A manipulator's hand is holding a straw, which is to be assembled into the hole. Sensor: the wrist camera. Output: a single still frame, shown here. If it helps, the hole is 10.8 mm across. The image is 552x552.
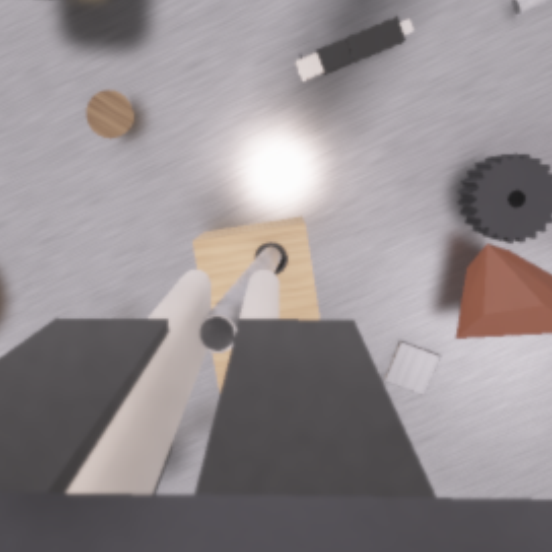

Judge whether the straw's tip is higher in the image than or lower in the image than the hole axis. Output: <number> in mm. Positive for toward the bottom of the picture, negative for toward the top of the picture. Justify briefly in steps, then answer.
Tip at (270, 257), hole at (271, 259)
Gap along the axis ≈ 7.5 mm
Pushed straight in, it lands at (271, 254)
Its miss has a component of 4.9 px toward the top of the picture
Scale that way ≈ 2.54 px/mm
Offset = 4.9 / 2.54 = 1.9 mm
Answer: -1.9

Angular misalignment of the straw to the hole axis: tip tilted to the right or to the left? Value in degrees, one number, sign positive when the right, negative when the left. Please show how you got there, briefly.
Tip at (270, 257)
50 mm back along its center line: (257, 275)
If it were straight, that would be at (268, 277)
The difference has a component of 11.1 px to the left
At about 3.25 px/mm, that's 11.1 / 3.25 = 3.4 mm
Its tail end leans asin(3.4 / 50) = 4° that way, so its tip points to the right
Answer: +4
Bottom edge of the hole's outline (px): (271, 273)
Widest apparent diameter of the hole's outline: 28 px
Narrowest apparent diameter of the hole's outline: 27 px
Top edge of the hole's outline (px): (271, 245)
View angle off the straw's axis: 8 degrees
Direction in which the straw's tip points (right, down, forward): [0.10, -0.16, 0.98]
